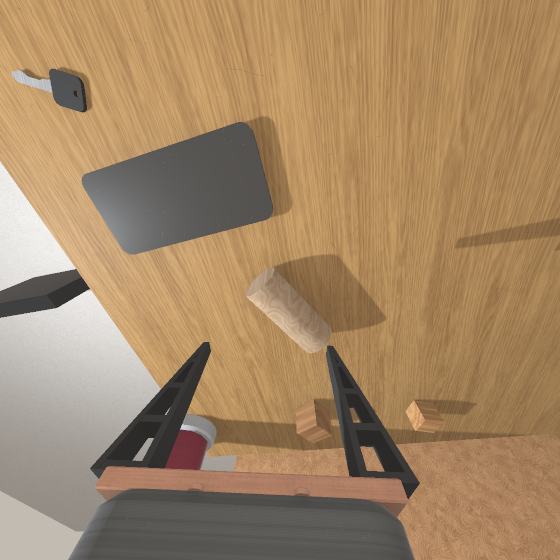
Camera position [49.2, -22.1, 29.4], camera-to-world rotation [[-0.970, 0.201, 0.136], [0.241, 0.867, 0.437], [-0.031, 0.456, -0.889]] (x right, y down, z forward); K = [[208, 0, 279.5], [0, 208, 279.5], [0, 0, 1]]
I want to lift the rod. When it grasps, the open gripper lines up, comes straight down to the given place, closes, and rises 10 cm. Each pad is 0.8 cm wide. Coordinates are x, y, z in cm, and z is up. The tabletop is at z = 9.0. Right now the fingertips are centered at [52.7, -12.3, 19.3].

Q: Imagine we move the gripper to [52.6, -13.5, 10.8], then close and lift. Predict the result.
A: It slips out as the fingers close.

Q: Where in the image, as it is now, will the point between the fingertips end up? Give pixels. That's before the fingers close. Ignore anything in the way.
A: [273, 276]

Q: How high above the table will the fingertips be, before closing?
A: 1.8 cm

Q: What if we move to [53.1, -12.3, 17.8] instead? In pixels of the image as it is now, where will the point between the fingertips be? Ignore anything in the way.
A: [264, 334]

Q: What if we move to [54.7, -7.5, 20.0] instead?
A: [259, 406]

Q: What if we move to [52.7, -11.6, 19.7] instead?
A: [270, 360]

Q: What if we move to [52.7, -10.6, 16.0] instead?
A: [276, 333]
